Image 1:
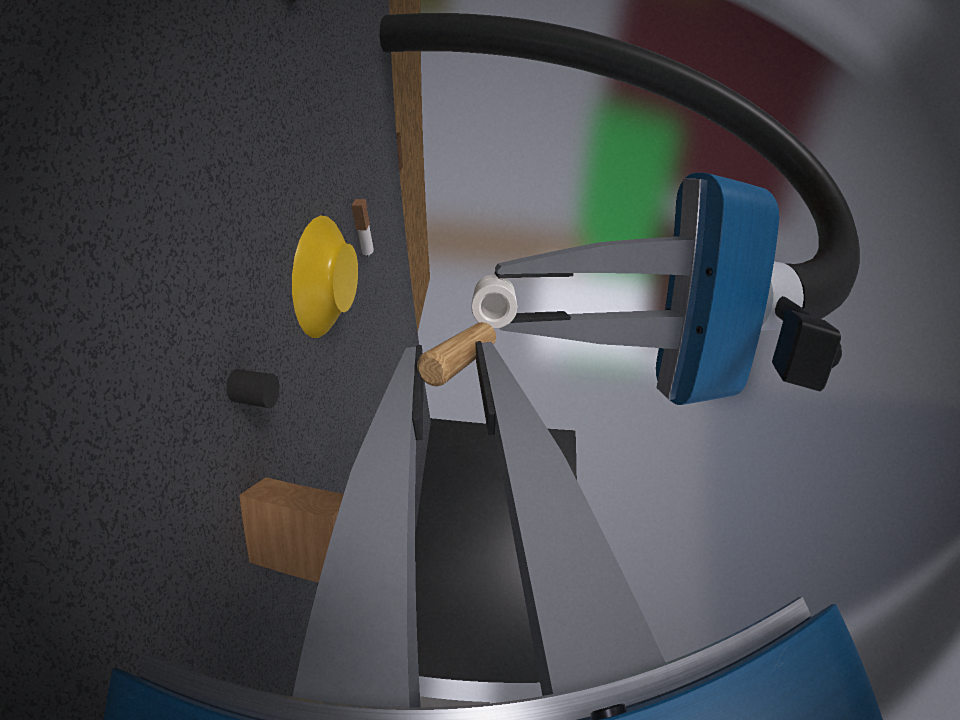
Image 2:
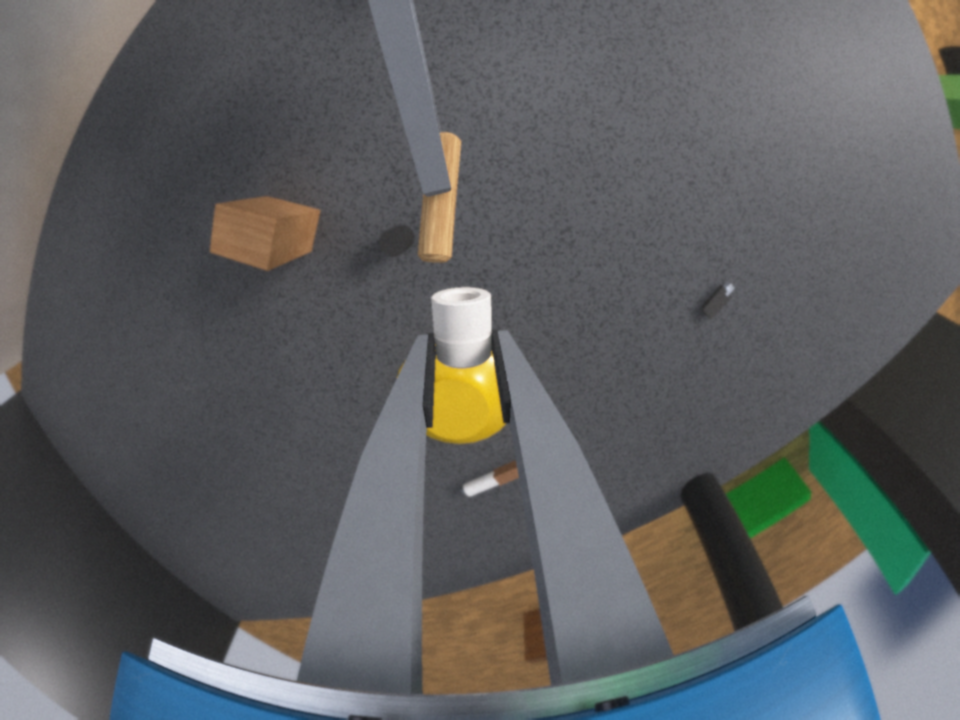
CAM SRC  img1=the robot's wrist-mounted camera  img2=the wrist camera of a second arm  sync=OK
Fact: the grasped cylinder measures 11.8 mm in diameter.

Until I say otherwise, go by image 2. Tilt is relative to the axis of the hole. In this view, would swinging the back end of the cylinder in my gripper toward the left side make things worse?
No
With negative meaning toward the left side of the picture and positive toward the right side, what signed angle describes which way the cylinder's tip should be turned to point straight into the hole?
+7°
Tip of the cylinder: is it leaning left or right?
Left.
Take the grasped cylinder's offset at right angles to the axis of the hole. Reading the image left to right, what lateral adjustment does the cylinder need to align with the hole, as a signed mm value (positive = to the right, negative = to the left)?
+8.6 mm
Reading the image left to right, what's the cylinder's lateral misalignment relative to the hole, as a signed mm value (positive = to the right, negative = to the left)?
-8.6 mm
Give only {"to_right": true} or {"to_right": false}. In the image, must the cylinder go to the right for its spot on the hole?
{"to_right": true}
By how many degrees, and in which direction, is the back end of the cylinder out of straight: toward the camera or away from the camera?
19°, away from the camera
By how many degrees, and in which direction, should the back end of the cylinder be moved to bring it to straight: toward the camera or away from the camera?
19°, toward the camera
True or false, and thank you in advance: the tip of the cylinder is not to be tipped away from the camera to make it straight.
False
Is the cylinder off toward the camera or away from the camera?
away from the camera
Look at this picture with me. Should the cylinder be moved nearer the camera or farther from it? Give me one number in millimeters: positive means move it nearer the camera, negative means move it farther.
+4.5 mm
